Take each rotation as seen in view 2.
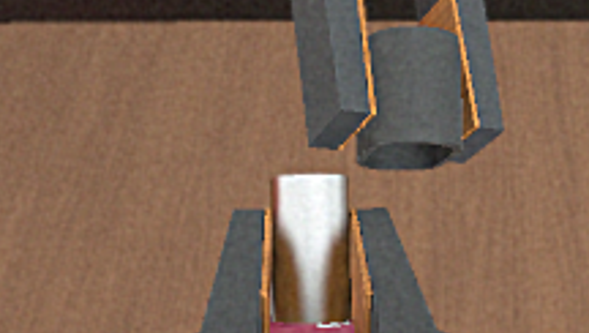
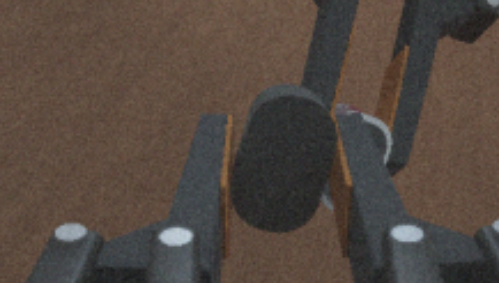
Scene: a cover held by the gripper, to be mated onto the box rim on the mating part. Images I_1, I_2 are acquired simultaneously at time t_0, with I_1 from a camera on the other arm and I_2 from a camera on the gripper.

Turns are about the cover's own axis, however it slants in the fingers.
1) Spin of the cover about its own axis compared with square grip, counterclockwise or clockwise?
clockwise
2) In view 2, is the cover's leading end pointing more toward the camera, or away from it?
away
